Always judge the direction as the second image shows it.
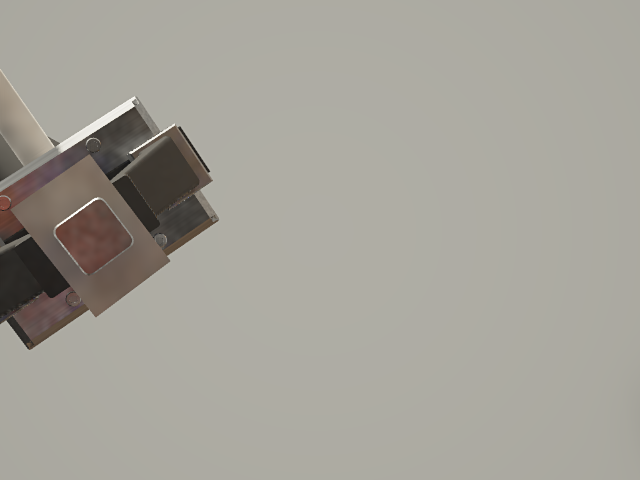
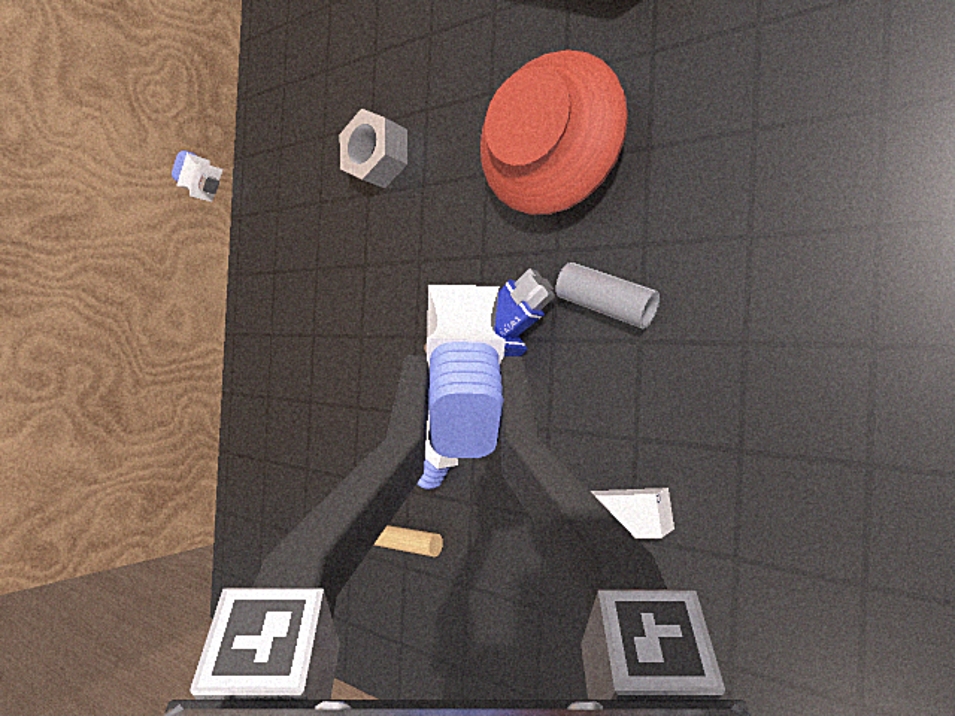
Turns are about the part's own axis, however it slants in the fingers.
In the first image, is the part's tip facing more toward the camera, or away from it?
toward
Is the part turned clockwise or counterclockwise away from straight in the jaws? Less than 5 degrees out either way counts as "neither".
neither
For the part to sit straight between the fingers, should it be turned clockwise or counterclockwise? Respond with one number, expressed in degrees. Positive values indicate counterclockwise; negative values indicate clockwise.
2
